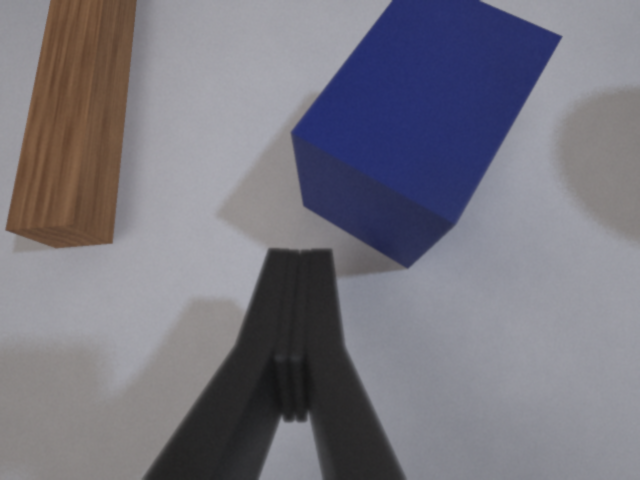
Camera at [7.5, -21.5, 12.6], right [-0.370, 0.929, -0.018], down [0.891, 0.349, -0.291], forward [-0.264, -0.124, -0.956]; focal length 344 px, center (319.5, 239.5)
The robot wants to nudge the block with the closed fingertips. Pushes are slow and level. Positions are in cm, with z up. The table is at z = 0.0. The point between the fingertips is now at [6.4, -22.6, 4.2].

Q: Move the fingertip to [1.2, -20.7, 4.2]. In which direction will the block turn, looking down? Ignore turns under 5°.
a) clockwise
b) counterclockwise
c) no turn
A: b

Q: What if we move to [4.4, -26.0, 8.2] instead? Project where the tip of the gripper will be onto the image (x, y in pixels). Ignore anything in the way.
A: [138, 55]
